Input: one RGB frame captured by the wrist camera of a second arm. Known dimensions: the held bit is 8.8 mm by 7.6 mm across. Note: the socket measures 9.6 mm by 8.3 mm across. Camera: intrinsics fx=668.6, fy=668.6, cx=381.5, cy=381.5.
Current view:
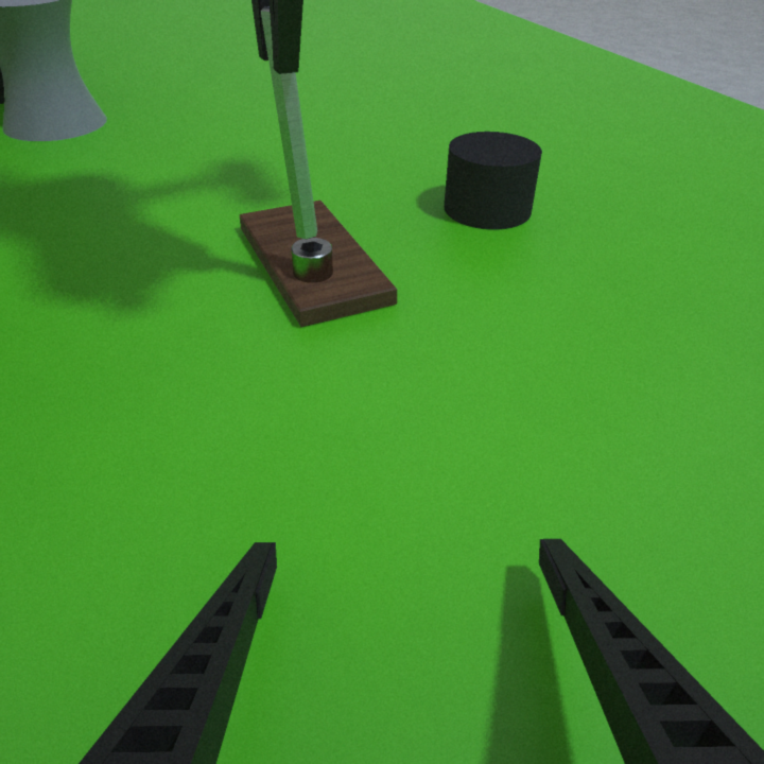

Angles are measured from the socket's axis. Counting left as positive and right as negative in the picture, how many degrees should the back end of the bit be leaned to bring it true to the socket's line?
-5°
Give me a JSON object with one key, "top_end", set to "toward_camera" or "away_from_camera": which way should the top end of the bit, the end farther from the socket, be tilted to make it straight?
{"top_end": "toward_camera"}
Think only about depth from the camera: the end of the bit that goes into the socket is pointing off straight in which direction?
Toward the camera
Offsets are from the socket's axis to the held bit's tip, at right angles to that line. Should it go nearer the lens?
Yes
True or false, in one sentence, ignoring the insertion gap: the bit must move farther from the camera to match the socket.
False, it must not move farther from the camera.
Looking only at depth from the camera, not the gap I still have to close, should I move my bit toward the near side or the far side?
Toward the near side.
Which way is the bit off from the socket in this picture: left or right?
left
